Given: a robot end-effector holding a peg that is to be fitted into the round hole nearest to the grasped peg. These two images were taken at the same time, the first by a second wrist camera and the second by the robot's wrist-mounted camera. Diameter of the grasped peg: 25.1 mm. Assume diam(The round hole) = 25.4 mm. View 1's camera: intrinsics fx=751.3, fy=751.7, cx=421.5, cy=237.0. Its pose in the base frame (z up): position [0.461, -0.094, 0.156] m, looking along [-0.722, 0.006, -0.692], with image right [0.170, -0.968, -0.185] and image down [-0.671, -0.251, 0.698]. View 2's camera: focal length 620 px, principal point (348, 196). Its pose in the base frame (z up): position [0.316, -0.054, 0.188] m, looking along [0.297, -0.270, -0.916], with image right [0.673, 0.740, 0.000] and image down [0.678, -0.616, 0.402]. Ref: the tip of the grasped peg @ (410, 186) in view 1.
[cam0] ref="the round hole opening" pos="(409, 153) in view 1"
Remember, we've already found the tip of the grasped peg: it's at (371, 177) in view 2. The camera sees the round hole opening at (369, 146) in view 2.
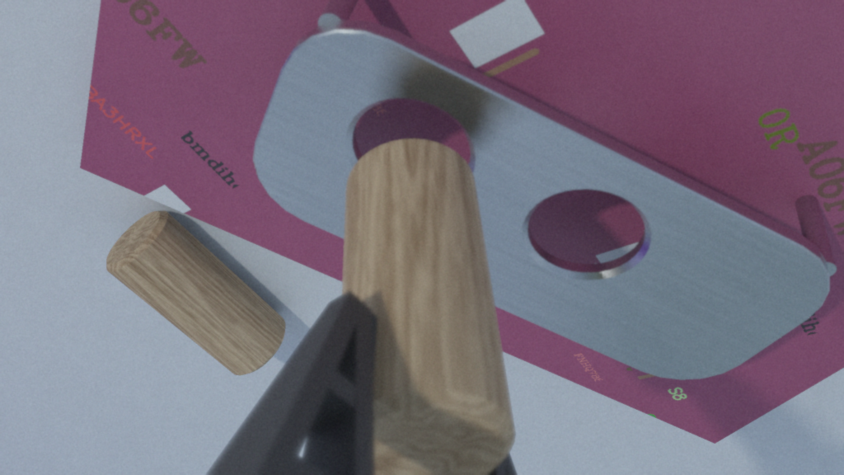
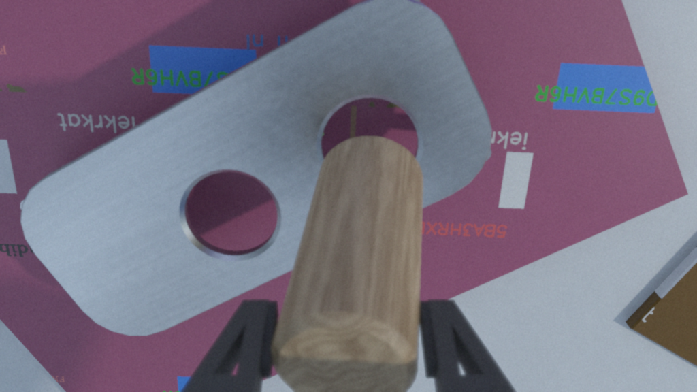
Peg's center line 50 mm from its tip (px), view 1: (423, 401)
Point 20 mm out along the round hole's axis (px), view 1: (389, 219)
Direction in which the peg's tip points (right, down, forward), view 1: [-0.05, -0.68, 0.73]
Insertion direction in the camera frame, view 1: [0.18, -0.70, 0.69]
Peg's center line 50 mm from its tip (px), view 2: (348, 333)
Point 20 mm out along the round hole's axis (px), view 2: (372, 175)
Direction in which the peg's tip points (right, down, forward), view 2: [0.11, -0.58, 0.81]
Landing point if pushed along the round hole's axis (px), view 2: (369, 159)
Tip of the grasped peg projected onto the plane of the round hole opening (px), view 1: (422, 147)

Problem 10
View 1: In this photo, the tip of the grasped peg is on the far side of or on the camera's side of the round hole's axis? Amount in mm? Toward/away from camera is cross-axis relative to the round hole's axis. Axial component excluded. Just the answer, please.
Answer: Camera's side, 3 mm

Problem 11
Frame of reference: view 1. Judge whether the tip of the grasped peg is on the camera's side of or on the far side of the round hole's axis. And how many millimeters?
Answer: Camera's side, 3 mm

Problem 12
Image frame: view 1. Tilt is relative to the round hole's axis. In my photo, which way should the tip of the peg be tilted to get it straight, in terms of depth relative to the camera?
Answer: Toward the camera

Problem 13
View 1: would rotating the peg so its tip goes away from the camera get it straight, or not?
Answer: no

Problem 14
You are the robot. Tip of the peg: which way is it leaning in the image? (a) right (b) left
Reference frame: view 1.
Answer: b

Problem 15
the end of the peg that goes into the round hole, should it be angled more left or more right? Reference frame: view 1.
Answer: right

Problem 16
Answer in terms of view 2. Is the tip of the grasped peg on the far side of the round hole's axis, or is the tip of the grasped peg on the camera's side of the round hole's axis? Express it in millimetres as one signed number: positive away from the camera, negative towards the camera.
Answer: 3

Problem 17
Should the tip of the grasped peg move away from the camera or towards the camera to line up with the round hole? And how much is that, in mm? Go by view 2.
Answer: Towards, 3 mm
